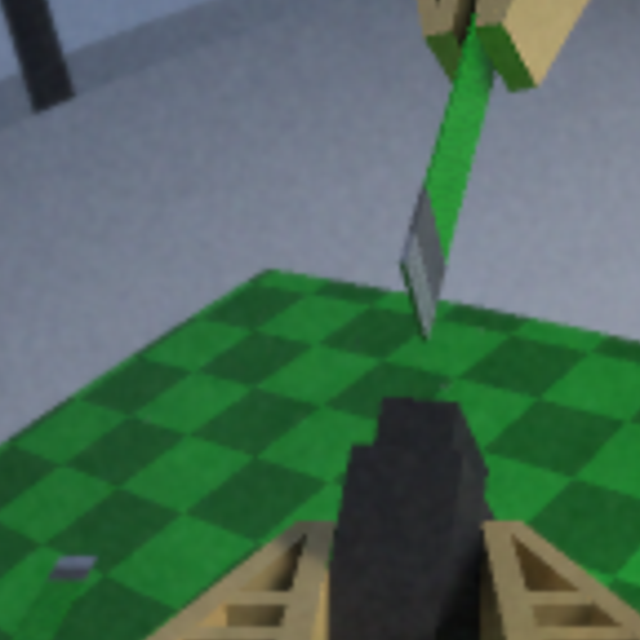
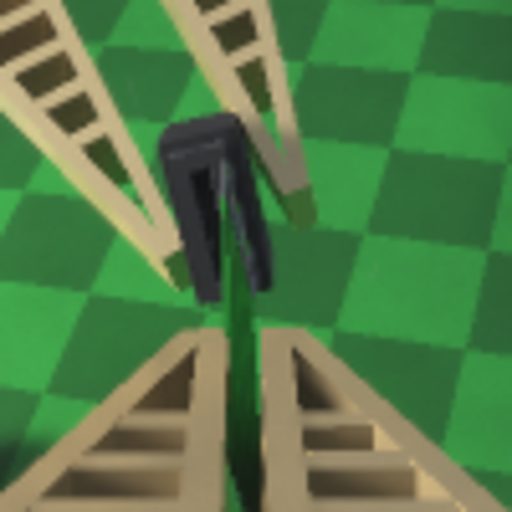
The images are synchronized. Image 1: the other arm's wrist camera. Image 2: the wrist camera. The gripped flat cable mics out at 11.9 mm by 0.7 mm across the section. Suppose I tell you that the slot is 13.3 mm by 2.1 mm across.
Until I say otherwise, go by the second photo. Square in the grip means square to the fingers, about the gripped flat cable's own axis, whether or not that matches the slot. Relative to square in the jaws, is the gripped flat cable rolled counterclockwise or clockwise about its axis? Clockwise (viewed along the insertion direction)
Counterclockwise
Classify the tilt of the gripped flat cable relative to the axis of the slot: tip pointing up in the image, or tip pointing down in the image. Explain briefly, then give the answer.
Tip at (235, 211)
50 mm back along its center line: (246, 471)
If it were straight, that would be at (217, 343)
The difference has a component of 133.3 px down in the image
At about 12.87 px/mm, that's 133.3 / 12.87 = 10.4 mm
Its rear end leans asin(10.4 / 50) = 12° that way, so its tip points up in the image
Answer: Up
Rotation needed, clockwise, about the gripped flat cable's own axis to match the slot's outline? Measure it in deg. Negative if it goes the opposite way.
0
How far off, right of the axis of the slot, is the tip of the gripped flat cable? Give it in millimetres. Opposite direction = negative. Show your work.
Tip at (235, 211), slot at (213, 225)
Gap along the axis ≈ 12.2 mm
Pushed straight in, it lands at (238, 192)
Its miss has a component of 24.7 px right
Scale that way ≈ 8.47 px/mm
Offset = 24.7 / 8.47 = 2.9 mm
Answer: 2.9
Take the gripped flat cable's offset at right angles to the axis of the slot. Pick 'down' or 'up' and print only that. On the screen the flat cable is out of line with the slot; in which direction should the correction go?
down
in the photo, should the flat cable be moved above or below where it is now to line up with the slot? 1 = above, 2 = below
2
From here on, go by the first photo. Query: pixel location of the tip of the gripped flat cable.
(413, 304)
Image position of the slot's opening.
(439, 435)
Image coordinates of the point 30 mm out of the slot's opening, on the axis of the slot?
(482, 170)
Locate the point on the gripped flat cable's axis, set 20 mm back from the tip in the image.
(452, 162)
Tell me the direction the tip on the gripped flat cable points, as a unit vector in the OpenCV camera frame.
[-0.21, 0.89, -0.40]
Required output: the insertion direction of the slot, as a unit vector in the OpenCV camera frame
[-0.16, 0.96, -0.21]
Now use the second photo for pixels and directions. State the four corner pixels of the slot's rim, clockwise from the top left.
(191, 173), (208, 169), (235, 276), (219, 280)
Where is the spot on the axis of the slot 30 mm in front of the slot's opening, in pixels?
(200, 287)
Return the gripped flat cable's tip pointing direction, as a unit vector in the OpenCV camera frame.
[-0.03, -0.49, 0.87]
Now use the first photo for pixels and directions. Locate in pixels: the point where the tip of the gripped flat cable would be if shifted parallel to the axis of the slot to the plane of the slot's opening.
(393, 420)
